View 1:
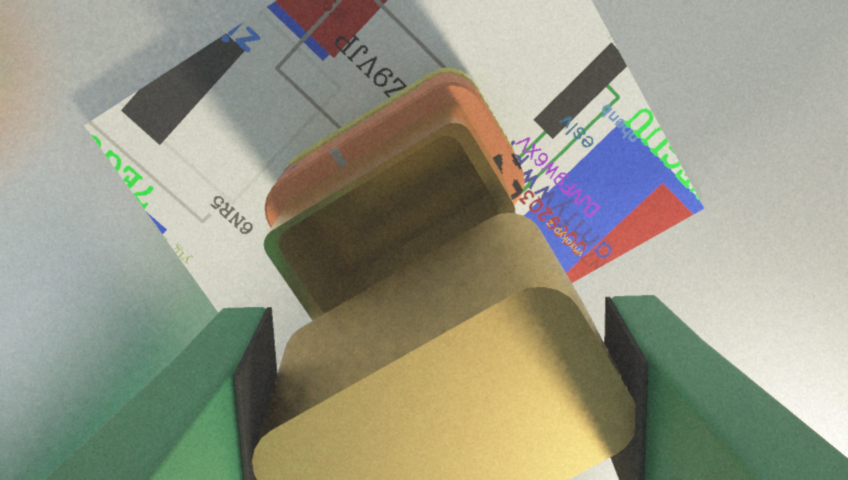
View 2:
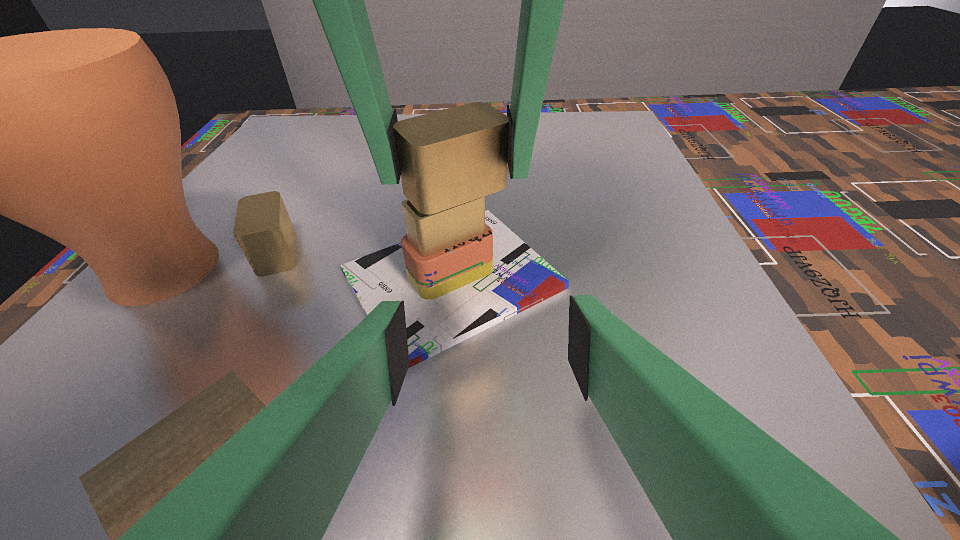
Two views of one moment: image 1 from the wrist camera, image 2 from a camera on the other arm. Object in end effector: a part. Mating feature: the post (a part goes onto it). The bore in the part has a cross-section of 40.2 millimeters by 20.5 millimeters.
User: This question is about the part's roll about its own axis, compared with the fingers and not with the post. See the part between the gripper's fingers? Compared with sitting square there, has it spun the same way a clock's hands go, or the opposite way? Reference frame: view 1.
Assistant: It has spun the opposite way to a clock's hands, by 29°.
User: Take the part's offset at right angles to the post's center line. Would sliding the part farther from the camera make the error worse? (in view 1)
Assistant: Yes
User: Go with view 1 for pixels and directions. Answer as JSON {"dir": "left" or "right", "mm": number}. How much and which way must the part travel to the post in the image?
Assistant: {"dir": "left", "mm": 8.4}
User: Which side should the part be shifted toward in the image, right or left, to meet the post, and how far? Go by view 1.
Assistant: Left, 8.4 mm
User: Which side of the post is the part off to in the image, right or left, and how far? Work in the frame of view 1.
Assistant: Right, 8.4 mm
